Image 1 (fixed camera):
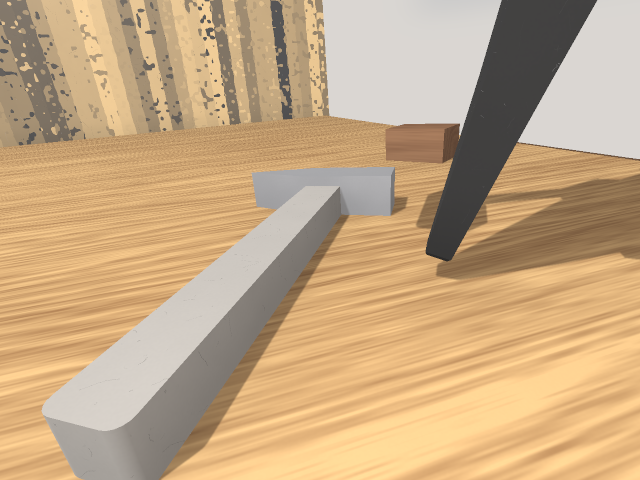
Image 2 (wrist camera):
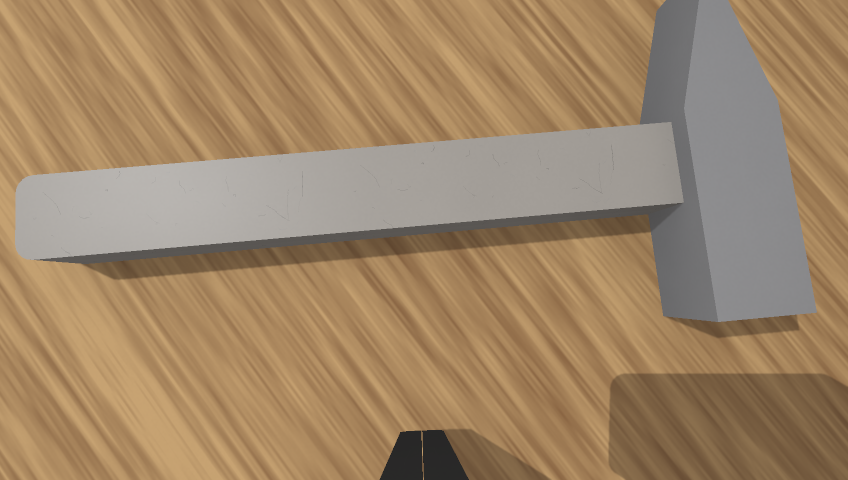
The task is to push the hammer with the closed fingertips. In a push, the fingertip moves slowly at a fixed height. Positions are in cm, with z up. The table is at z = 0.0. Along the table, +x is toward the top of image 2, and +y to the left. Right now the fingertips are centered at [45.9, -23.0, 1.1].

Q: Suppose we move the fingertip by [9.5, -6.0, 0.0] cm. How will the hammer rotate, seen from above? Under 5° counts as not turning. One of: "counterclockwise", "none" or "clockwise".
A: clockwise

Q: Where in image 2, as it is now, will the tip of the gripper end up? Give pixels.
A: [633, 94]

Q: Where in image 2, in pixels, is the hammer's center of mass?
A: [671, 178]

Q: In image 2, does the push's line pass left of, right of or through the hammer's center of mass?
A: Left of it
